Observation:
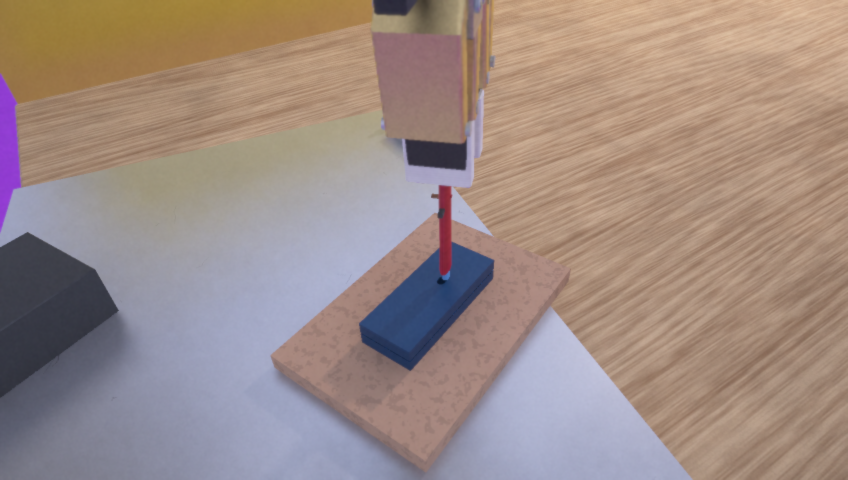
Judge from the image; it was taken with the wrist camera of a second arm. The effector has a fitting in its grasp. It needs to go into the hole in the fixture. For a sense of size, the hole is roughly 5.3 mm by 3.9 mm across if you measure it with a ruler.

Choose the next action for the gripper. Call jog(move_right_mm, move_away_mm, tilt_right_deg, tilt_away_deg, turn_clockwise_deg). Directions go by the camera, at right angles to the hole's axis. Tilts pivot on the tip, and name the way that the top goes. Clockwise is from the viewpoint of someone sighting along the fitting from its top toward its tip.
jog(-2.0, -0.6, 0, 0, 22)
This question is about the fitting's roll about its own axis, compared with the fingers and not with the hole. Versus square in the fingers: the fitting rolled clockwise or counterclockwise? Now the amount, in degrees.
Can't tell exactly from this view: somewhere between 20° clockwise and 15° counterclockwise. I'd look again from closer, or from another side.
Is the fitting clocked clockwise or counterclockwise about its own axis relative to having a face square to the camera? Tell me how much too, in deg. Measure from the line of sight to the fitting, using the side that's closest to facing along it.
Can't tell exactly from this view: somewhere between 26° clockwise and 8° counterclockwise. I'd look again from closer, or from another side.
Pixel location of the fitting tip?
(445, 276)
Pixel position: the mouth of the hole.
(441, 280)
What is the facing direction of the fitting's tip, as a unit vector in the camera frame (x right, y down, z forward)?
[0.03, 0.77, 0.64]
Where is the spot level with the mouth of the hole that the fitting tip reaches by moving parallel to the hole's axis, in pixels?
(445, 279)
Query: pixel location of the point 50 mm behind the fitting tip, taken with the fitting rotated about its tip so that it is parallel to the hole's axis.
(444, 190)
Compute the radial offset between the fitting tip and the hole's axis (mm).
2.1 mm
